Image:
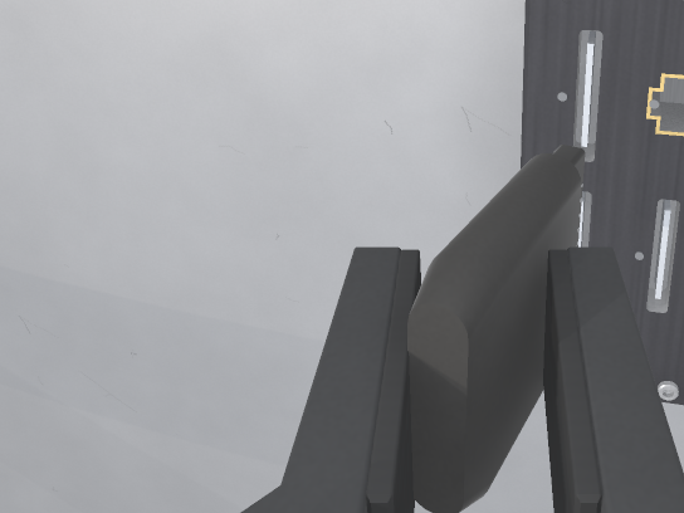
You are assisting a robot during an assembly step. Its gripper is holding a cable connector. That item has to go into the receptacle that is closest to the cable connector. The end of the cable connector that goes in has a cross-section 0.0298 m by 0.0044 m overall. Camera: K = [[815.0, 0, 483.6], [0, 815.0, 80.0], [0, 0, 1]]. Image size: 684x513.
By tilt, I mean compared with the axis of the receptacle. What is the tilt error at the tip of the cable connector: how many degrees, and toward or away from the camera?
4° away from the camera
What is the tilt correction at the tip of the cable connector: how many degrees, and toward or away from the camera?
4° toward the camera
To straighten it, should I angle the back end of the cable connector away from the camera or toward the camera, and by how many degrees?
Away from the camera, 4 degrees
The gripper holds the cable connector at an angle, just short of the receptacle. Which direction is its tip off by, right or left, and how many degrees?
Right, 14 degrees
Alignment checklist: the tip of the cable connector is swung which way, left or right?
right
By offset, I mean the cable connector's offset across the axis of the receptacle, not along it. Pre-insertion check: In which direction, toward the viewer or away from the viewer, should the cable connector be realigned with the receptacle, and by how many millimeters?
Toward the viewer, 3.2 mm
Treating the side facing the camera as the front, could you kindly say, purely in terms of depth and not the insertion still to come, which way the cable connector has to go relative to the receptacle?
Toward the front
